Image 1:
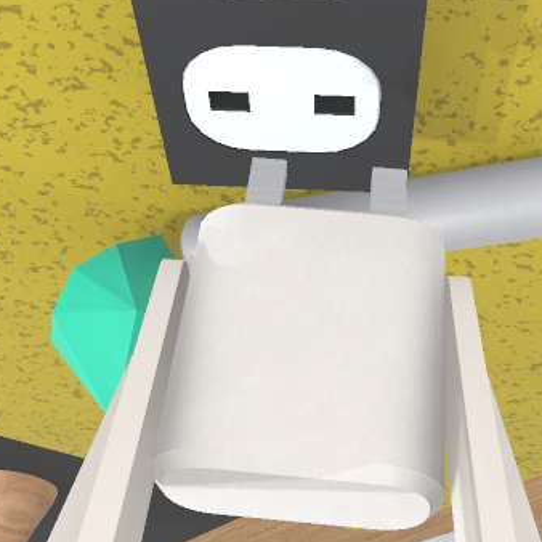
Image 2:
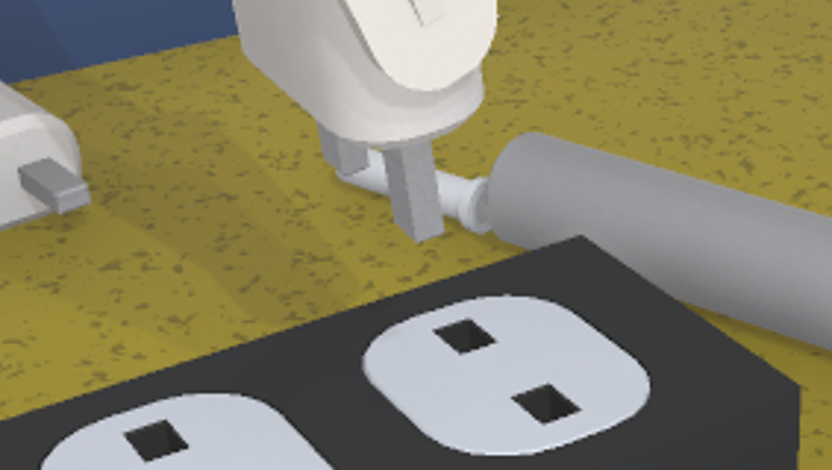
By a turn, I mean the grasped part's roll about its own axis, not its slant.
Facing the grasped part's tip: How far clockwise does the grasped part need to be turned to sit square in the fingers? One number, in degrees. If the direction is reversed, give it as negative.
-1
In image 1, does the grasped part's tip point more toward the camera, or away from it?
Away
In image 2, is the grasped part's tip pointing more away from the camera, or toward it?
Away
